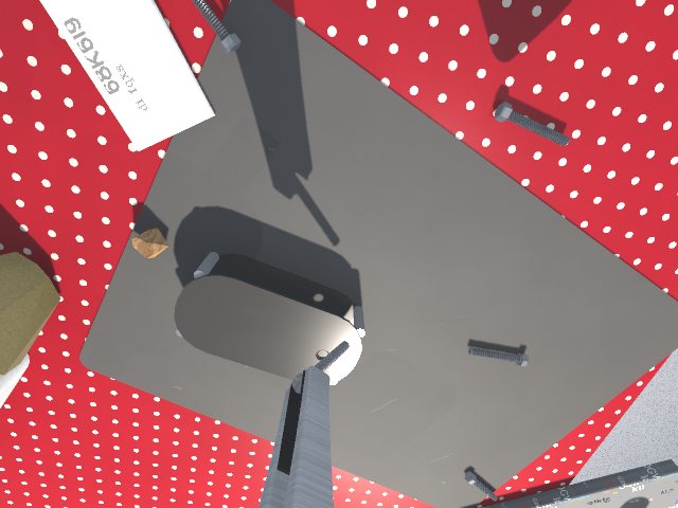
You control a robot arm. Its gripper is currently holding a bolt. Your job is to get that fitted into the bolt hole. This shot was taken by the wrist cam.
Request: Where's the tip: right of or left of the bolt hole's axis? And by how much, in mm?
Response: right, 10.2 mm
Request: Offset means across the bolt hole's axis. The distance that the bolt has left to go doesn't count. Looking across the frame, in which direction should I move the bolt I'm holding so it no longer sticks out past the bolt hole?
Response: To the left.
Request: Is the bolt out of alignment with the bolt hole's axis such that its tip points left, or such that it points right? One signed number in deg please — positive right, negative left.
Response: 32
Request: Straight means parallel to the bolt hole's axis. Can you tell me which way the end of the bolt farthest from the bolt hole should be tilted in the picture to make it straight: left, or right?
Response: Right
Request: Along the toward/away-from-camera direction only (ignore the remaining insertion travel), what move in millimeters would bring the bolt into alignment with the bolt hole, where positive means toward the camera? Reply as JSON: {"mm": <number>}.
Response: {"mm": -15.1}
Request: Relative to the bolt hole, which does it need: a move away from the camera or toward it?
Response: away
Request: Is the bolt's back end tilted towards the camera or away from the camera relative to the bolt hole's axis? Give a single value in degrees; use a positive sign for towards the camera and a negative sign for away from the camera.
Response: 8
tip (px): (345, 344)
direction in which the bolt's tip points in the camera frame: [0.51, -0.24, 0.83]
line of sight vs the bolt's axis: 42°
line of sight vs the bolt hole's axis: 41°
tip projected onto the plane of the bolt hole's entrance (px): (345, 329)
